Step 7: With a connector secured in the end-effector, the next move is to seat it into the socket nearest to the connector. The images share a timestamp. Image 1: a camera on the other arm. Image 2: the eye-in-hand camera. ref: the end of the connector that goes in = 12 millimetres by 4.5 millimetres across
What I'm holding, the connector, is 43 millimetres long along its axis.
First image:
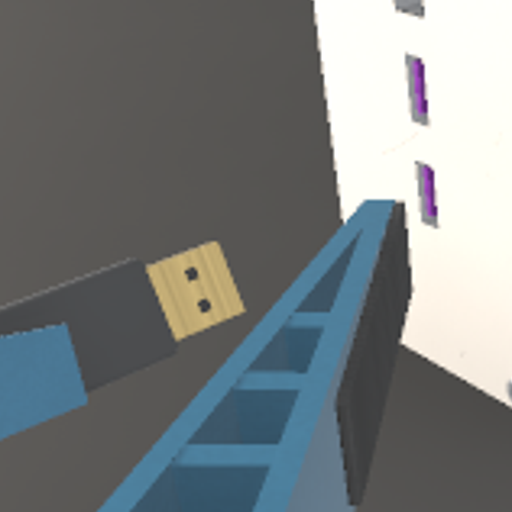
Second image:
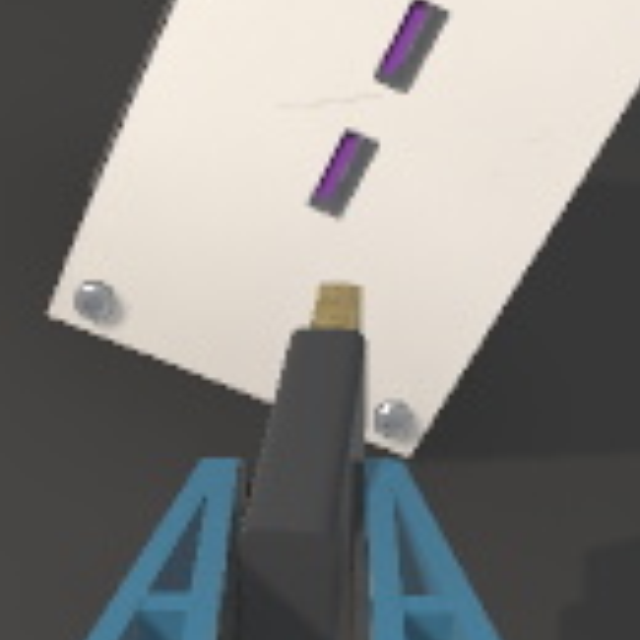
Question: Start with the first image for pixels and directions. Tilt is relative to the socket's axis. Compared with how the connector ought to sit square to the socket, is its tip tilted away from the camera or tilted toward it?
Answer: Toward it
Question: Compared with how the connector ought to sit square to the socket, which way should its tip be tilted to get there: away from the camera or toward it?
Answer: Away from the camera
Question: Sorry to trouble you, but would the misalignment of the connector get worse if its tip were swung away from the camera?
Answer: No
